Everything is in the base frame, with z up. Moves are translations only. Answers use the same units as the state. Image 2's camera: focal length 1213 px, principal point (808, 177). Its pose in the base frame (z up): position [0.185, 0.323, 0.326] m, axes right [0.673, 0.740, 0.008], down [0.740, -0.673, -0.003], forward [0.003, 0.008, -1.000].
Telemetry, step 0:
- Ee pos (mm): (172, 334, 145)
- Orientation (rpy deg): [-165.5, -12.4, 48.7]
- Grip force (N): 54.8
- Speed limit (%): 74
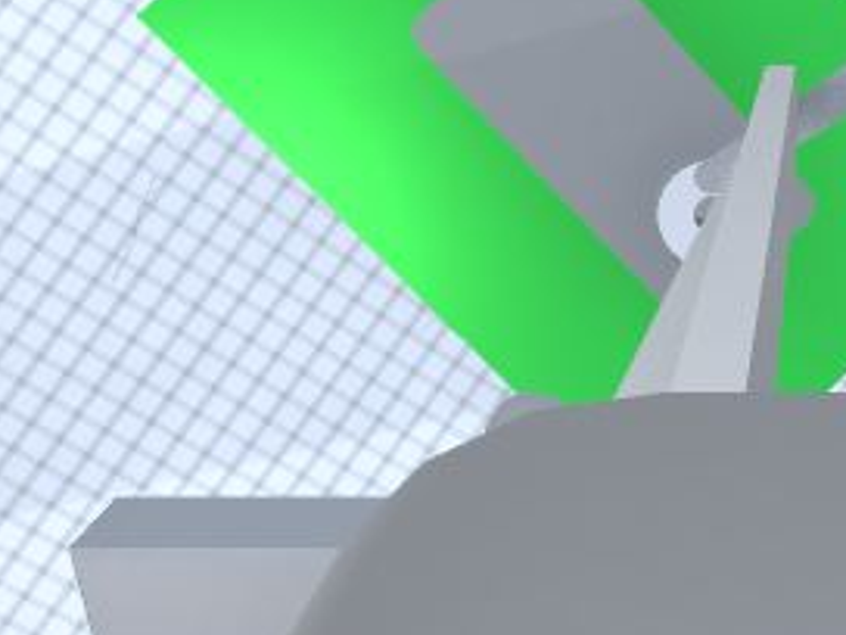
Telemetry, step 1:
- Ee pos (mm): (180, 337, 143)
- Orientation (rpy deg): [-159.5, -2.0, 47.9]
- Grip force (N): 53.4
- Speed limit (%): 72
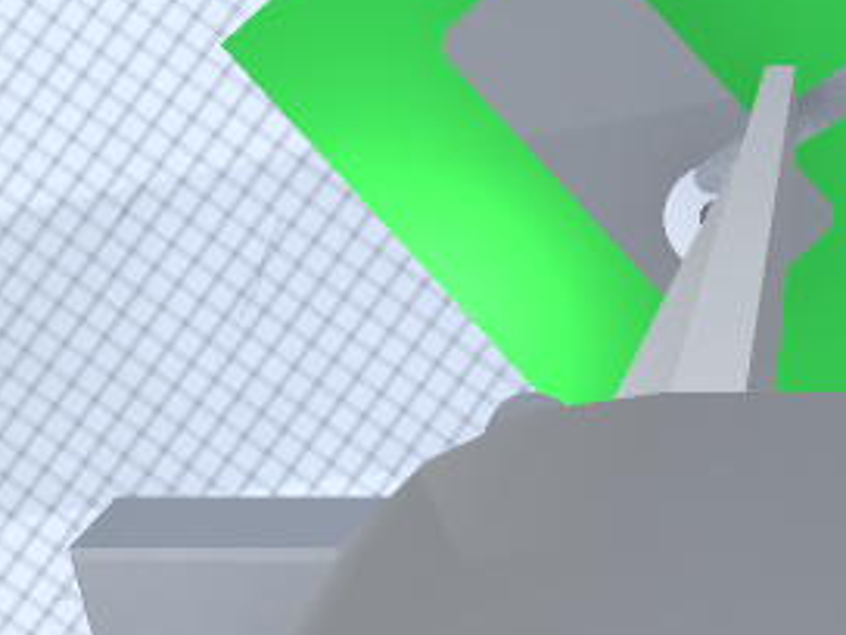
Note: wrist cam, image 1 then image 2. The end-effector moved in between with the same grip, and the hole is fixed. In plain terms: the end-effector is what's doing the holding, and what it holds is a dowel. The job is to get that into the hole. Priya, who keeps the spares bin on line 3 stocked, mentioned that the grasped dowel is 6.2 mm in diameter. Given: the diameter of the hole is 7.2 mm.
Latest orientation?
[-159.5, -2.0, 47.9]
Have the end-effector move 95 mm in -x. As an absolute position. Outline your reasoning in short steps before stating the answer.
Now at (180, 337, 143)
Move by (-95, 0, 0)
x: 180 - 95 = 85
y: 337 + 0 = 337
z: 143 + 0 = 143
So: (85, 337, 143)
